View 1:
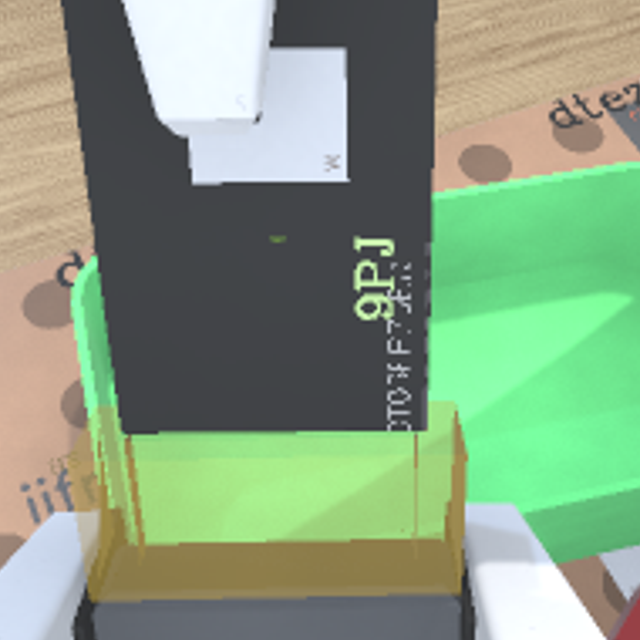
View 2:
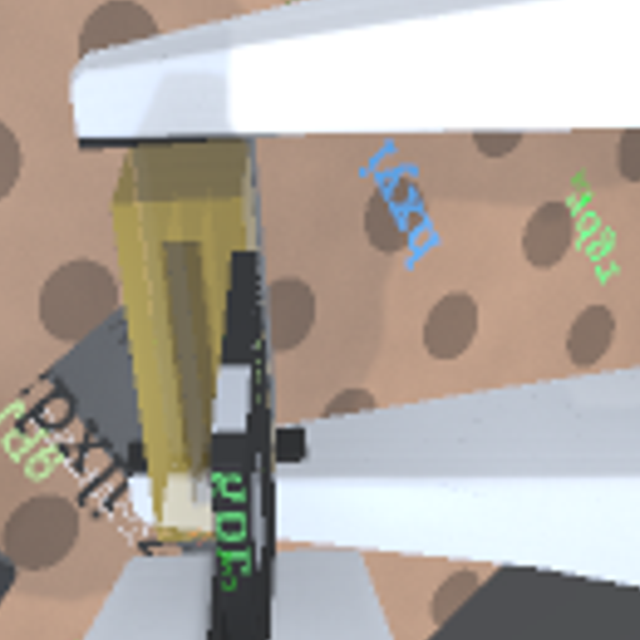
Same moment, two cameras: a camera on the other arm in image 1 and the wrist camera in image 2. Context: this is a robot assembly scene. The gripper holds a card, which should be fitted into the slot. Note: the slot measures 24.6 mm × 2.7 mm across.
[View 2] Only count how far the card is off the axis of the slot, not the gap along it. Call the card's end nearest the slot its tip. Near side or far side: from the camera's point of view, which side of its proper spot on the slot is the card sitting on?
Near side
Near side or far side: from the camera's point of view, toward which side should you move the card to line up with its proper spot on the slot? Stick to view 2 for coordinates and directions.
Far side
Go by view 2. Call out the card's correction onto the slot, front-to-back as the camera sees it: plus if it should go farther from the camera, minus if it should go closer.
+2 mm
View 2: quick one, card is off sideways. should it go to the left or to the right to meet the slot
to the left
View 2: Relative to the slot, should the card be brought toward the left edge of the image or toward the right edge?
It should be brought toward the left edge.
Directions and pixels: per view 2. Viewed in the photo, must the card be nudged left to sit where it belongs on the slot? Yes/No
Yes
